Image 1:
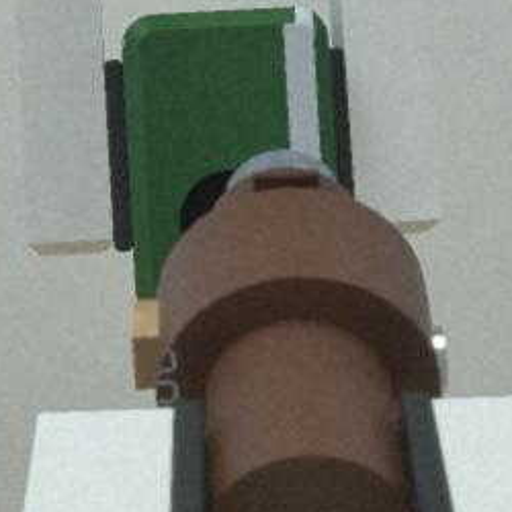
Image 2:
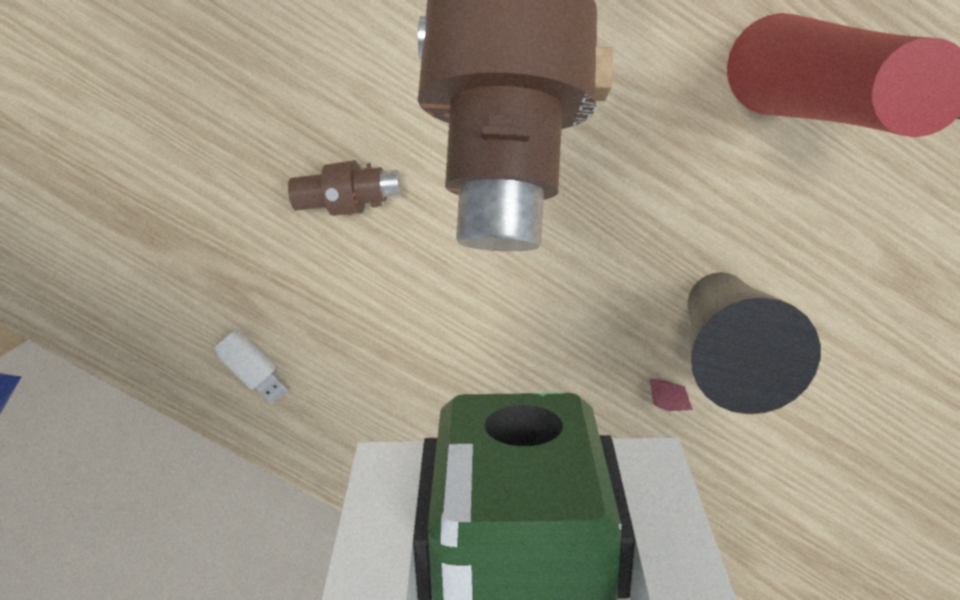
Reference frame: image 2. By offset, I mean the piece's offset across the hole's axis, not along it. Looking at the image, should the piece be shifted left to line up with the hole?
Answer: No
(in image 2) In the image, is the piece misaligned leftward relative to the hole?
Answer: Yes
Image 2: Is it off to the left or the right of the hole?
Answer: left
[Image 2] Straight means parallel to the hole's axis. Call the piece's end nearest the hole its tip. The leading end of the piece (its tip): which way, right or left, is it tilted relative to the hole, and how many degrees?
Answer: Left, 4°
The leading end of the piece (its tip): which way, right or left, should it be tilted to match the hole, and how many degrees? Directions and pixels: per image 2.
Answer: Right, 4°
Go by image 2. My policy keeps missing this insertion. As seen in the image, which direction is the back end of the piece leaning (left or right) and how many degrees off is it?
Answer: Right, 4 degrees
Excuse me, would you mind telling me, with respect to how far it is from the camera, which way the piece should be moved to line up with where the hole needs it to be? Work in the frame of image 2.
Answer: Farther from the camera
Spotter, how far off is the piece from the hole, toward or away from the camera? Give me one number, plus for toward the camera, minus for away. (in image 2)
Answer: +3.7 mm
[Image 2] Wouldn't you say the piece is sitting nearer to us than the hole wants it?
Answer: Yes
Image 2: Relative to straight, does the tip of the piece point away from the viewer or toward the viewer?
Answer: toward
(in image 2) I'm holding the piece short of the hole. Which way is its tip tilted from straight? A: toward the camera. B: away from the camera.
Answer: A
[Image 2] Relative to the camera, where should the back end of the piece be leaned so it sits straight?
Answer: Toward the camera
